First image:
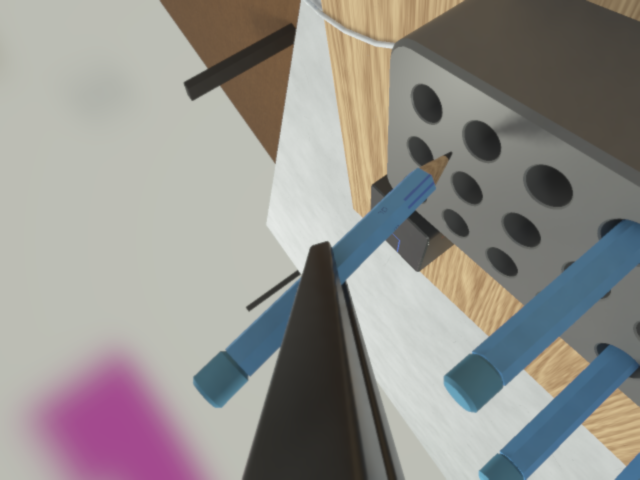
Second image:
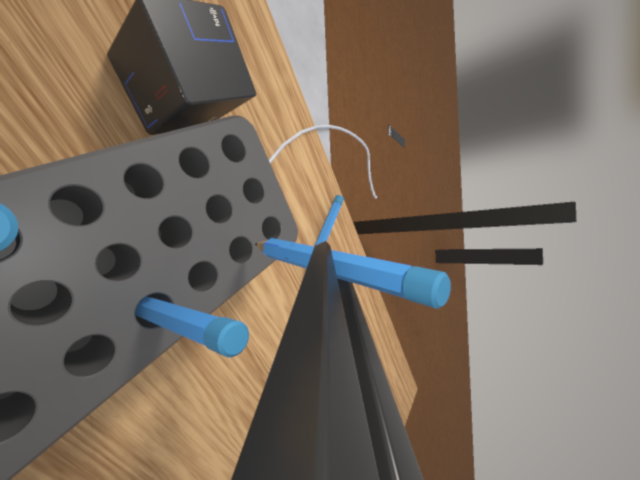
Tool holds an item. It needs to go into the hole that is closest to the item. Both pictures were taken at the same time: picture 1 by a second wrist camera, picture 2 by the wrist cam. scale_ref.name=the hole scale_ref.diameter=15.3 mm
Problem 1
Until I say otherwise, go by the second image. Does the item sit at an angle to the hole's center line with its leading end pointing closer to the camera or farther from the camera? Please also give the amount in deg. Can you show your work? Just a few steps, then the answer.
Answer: If it were straight, the item would be seen about 36° from end-on
It's seen about 29° from end-on
Its tail end leans 36 - 29 = 7° closer to the camera, so its leading end points farther from the camera
So: 7° farther

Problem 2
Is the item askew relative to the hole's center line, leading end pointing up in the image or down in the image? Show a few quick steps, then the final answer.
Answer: Leading end at [255, 244]
50 mm back along its center line: [312, 258]
If it were straight, that would be at [323, 241]
The difference has a component of 16.5 px down in the image
At about 2.3 px/mm, that's 16.5 / 2.3 = 7.2 mm
Its tail end leans asin(7.2 / 50) = 8° that way, so its leading end points up in the image
So: Up

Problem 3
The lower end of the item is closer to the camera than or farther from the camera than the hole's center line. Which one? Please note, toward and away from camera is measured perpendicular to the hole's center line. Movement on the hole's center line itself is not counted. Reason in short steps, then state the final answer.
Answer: The second image: leading end at [255, 244], hole at [241, 249]
The first image: leading end at [451, 152], hole at [480, 142]
Let g be the gap along the axis, d the offset away from the second image's camera, and s the offset downward in the second image
s ≈ -3.0 mm
In the second image it looks 7.4 mm out along the axis: 0.54 g + 0.84 d + 0.01 s = 7.4
In the first image it looks 9.2 mm out along the axis: 0.79 g - 0.03 d - 0.61 s = 9.2
Solving: g = 9.4 mm, d = 2.8 mm
So: Farther

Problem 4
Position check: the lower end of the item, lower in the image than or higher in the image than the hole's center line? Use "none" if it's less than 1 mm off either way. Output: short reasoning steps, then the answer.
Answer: Leading end at [255, 244], hole at [241, 249]
Gap along the axis ≈ 9.5 mm
Pushed straight in, it lands at [245, 244]
Its miss has a component of 5.2 px up in the image
Scale that way ≈ 1.73 px/mm
Offset = 5.2 / 1.73 = 3.0 mm
So: Higher
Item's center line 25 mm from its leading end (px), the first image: [406, 196]
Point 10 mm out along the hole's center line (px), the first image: [459, 157]
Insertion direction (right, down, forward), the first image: [0.80, -0.56, 0.20]
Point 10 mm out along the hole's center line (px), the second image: [252, 249]
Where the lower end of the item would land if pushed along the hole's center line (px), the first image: [471, 138]
